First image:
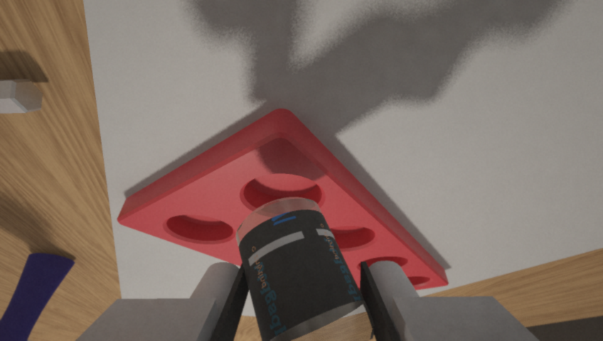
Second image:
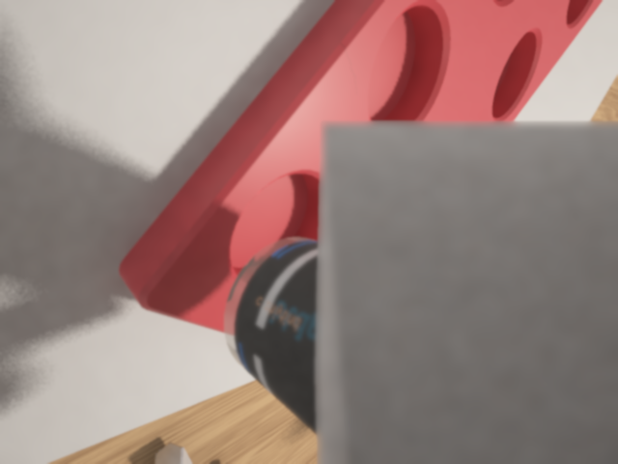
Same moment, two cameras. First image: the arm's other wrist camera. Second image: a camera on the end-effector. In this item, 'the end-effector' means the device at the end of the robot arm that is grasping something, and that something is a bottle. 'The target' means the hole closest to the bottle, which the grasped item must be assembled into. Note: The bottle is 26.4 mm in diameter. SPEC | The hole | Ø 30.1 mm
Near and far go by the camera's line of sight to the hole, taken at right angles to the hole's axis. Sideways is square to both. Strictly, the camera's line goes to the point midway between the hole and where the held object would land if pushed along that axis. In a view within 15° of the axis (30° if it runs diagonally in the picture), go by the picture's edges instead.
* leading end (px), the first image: [277, 219]
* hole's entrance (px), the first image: [282, 198]
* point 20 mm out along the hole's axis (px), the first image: [280, 249]
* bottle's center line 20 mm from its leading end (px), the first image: [300, 282]
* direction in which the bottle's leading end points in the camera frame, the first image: [-0.36, -0.75, 0.56]
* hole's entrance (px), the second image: [288, 235]
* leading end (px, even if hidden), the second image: [283, 303]
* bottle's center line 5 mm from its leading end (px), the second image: [298, 312]
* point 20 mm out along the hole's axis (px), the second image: [350, 280]
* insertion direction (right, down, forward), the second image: [-0.66, -0.46, 0.59]
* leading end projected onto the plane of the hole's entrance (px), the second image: [238, 262]
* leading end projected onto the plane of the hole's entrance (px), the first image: [279, 177]
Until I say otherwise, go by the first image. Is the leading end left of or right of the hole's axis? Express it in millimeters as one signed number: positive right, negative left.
-2
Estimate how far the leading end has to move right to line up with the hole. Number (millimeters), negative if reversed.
+2
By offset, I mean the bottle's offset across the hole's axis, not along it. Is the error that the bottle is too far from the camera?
No
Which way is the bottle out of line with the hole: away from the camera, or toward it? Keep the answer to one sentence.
It is out of line toward the camera.
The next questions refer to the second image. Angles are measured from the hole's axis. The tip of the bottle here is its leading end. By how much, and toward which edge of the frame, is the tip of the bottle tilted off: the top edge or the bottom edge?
11.2° toward the bottom edge
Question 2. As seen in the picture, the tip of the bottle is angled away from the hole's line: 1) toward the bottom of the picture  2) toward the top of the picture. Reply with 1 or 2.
1
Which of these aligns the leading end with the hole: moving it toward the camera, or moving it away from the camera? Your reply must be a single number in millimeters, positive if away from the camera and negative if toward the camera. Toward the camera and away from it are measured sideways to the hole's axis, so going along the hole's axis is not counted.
+7
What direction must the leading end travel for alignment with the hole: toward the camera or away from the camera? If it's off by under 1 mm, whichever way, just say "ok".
away
